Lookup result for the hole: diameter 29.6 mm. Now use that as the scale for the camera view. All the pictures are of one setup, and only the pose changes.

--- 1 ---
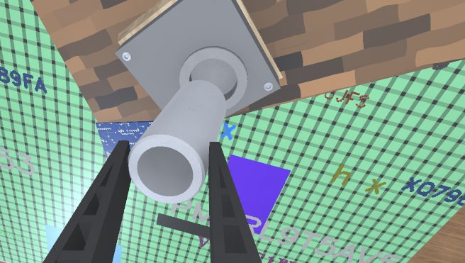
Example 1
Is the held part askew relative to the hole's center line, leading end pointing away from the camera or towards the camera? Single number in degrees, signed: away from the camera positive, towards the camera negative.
9

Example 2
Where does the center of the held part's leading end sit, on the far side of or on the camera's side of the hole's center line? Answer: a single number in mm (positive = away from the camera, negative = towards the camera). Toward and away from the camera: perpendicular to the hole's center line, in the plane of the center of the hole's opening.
0.7

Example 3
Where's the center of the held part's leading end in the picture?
[200, 106]

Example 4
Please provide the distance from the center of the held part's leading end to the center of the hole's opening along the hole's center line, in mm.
30.2

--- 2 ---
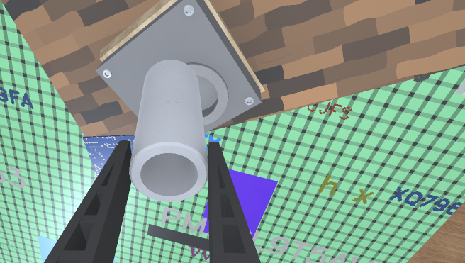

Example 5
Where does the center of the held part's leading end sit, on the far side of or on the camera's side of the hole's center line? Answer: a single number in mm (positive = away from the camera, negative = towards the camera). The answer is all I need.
-14.6

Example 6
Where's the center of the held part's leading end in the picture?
[171, 86]

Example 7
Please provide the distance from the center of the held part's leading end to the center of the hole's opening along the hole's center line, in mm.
22.3

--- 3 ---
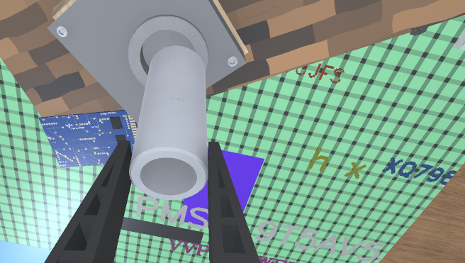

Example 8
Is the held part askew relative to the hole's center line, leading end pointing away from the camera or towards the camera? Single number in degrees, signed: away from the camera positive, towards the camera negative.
-7

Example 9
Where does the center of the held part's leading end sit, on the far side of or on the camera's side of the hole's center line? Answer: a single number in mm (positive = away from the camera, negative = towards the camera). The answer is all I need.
2.7

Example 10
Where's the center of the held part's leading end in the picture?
[177, 72]

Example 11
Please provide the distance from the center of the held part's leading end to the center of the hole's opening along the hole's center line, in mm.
8.2

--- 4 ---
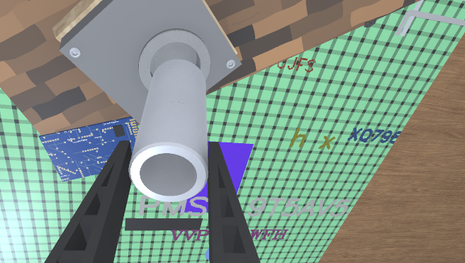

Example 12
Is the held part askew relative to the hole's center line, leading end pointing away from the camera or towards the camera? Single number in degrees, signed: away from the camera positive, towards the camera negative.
7

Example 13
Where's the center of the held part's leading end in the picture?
[178, 85]

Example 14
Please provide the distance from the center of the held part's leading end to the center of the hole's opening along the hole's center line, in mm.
21.1
